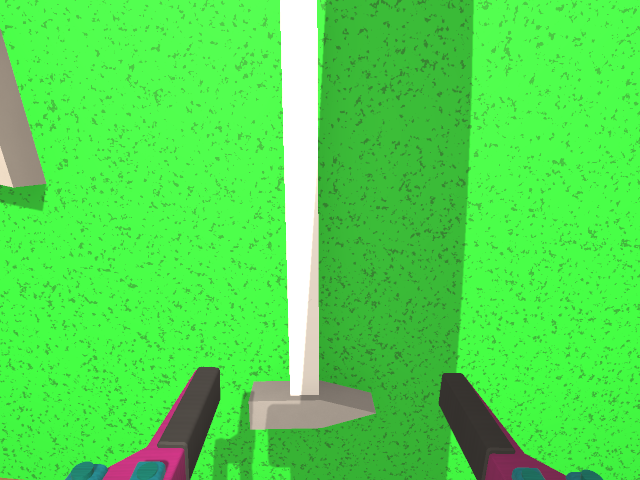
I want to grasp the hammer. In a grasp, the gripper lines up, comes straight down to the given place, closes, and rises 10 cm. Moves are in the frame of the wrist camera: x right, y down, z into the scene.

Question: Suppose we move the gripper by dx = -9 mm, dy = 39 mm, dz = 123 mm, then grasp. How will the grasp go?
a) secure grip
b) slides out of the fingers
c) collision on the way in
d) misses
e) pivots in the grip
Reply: a

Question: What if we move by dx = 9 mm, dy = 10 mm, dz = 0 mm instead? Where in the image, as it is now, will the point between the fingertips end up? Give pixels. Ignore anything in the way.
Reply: [354, 412]

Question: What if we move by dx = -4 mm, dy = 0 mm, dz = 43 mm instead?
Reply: [319, 350]
